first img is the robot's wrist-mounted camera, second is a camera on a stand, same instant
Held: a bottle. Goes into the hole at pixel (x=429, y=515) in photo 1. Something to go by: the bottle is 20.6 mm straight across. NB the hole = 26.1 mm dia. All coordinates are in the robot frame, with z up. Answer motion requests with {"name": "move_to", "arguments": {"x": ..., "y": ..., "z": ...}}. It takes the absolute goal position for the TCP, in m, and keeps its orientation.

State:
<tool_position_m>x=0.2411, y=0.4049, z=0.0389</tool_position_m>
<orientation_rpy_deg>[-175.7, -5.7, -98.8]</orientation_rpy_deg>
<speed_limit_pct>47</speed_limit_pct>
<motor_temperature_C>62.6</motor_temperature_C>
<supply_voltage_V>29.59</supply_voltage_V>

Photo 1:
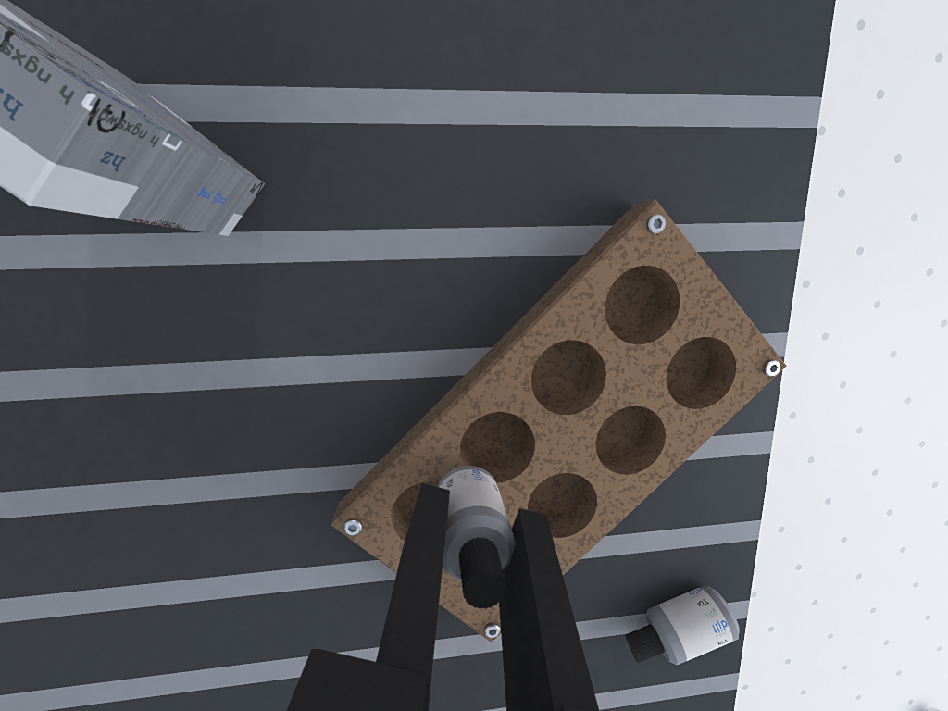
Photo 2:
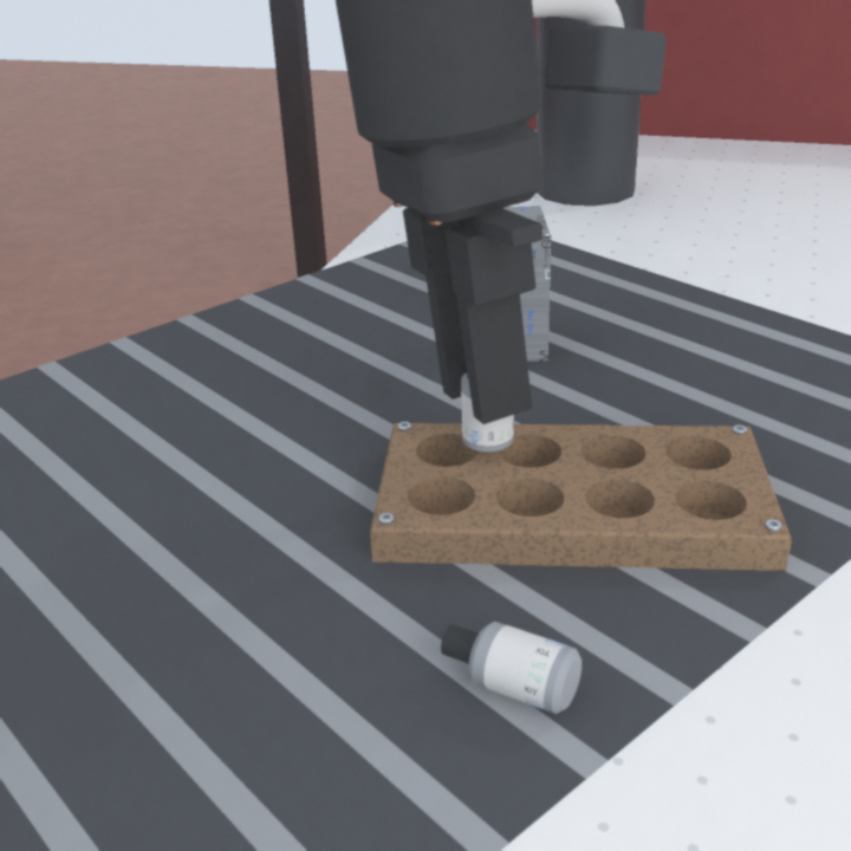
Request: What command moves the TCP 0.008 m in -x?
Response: {"name": "move_to", "arguments": {"x": 0.2331, "y": 0.4049, "z": 0.0389}}
